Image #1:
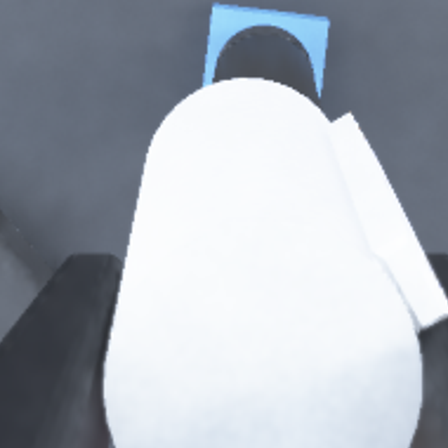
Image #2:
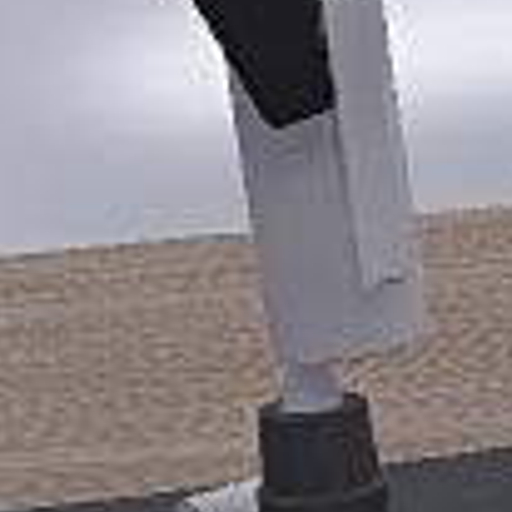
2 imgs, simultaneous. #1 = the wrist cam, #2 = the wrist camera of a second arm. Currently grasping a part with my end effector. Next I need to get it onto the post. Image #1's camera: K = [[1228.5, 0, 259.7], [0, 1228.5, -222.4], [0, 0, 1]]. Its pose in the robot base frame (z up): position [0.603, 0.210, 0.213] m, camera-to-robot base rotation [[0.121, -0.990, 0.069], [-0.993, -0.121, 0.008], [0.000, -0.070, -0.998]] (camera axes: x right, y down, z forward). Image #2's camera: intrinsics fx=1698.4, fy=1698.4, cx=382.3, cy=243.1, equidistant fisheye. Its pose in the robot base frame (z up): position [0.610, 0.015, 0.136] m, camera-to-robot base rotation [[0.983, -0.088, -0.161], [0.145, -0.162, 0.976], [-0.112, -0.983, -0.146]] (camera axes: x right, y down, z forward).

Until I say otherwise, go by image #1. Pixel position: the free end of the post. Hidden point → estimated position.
[266, 236]
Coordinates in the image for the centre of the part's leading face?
[245, 180]
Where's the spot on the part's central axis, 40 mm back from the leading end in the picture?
[262, 368]
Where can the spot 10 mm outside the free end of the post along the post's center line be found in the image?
[267, 271]
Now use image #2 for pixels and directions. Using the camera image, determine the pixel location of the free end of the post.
[305, 354]
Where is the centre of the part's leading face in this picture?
[350, 341]
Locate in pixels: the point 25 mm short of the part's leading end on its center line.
[319, 132]
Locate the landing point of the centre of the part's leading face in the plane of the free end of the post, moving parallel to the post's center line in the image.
[351, 346]
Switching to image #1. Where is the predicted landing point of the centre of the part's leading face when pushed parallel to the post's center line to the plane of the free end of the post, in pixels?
[245, 178]
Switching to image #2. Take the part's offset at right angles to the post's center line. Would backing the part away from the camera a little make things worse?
Yes
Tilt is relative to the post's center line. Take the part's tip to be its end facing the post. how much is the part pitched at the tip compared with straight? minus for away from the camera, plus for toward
-2°
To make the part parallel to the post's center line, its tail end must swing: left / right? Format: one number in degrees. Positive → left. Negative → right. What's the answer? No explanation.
-2
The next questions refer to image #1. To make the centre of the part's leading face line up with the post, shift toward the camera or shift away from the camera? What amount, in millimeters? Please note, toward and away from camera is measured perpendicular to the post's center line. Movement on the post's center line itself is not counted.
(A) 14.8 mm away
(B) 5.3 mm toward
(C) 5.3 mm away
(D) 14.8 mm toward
C
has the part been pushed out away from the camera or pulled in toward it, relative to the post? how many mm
pulled in toward the camera, 5.3 mm
